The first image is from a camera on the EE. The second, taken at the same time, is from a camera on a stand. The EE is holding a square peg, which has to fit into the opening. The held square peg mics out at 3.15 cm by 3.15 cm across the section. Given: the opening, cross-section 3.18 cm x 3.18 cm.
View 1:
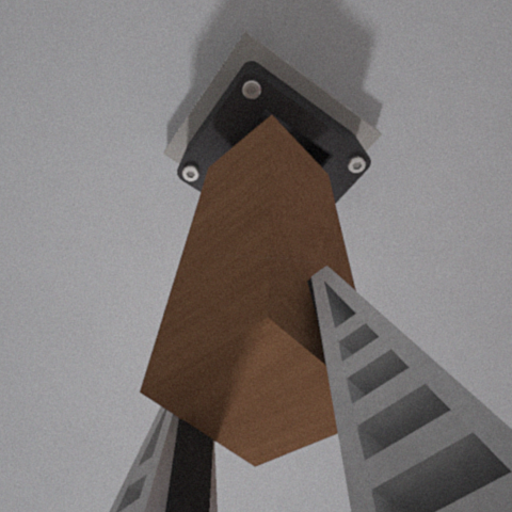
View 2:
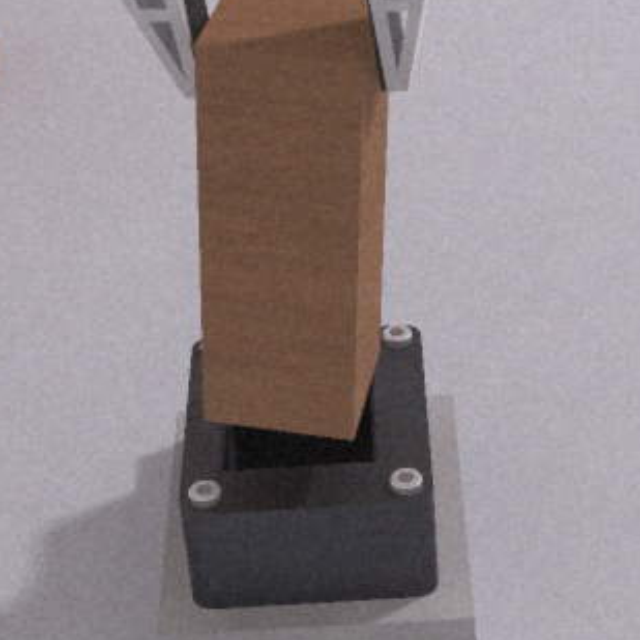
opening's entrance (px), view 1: [273, 163]
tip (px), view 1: [268, 171]
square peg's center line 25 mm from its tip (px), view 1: [266, 209]
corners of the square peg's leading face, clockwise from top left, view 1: [208, 167], [271, 114], [328, 174], [264, 220]
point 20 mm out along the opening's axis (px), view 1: [276, 186]
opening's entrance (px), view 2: [298, 416]
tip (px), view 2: [293, 384]
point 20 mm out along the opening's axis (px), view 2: [290, 342]
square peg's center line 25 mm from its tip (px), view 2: [294, 287]
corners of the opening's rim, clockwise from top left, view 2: [227, 376], [369, 367], [373, 459], [222, 468]
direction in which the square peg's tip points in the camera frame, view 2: [-0.02, 0.84, 0.54]
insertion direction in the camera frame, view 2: [0.07, 0.84, 0.55]
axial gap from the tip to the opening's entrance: 1.12 cm
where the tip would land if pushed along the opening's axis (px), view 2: [298, 426]
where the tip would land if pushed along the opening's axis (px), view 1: [267, 159]
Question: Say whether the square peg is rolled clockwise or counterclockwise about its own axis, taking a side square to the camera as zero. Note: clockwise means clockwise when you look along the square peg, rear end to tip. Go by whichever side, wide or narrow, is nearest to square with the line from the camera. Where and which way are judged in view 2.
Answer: clockwise
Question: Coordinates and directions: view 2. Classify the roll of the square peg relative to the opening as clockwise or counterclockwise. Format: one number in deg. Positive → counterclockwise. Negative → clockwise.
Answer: -12
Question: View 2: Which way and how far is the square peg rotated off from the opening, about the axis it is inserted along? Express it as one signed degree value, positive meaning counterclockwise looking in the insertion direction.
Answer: -12°
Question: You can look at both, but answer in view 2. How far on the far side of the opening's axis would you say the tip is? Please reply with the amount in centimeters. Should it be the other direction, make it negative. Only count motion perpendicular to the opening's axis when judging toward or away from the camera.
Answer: -0.32
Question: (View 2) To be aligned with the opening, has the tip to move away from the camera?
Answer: yes
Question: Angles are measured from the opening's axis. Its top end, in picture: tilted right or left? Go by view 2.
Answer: right
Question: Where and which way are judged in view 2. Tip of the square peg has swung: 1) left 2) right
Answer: 1
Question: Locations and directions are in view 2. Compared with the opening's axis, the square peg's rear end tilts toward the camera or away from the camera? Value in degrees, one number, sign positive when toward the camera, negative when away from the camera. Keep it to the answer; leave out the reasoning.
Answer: 0
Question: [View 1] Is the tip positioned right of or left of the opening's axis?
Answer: left
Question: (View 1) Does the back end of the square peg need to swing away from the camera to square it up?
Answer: No
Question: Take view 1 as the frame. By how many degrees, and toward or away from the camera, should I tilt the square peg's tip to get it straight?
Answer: 4 degrees, away from the camera.
